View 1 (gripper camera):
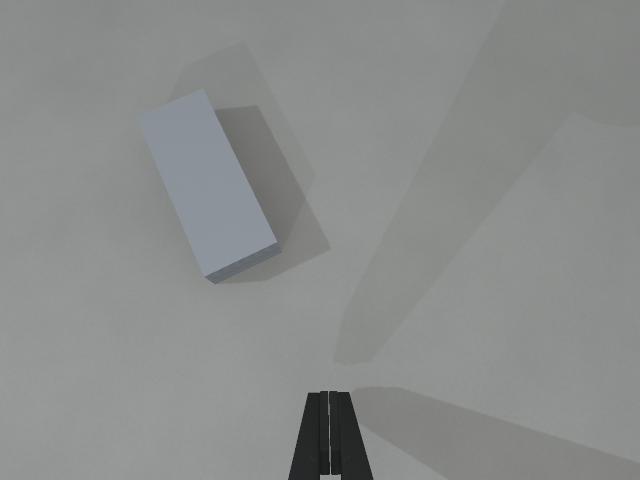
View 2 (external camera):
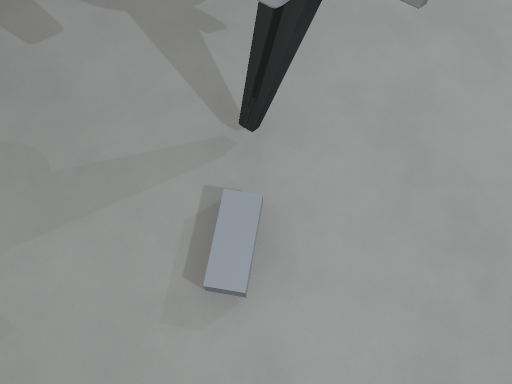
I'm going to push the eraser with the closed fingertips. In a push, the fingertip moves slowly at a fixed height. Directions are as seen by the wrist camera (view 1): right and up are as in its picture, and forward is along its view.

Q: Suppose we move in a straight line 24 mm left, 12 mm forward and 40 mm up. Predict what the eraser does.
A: It slides along with almost no turn.
